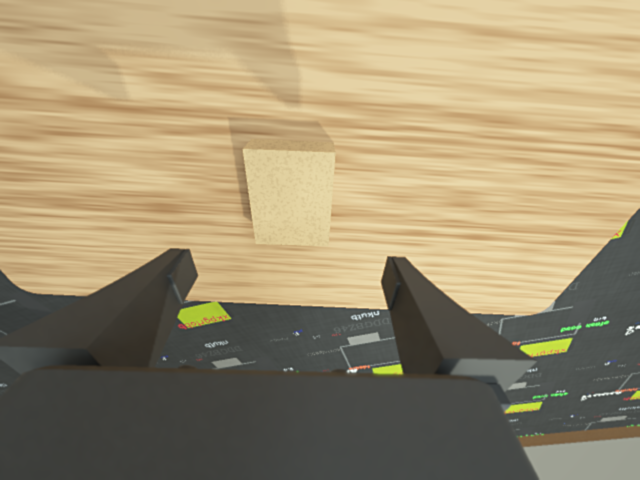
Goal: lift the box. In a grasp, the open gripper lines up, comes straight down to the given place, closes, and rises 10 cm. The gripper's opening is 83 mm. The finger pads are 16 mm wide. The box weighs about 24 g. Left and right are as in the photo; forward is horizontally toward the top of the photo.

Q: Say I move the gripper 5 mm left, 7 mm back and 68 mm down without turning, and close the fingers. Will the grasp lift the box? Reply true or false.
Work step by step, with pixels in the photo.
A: Open fingertips: (230, 204) and (353, 209)
Their height above the table: 30 mm
Way in: clear.
Between the pads: nothing. They close 7 mm short of it.
Answer: false

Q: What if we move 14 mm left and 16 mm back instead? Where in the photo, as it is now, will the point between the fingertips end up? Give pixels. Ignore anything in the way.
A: (262, 291)

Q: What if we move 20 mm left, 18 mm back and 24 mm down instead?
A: (260, 260)

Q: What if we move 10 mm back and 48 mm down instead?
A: (298, 226)

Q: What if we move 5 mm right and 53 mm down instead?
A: (306, 208)
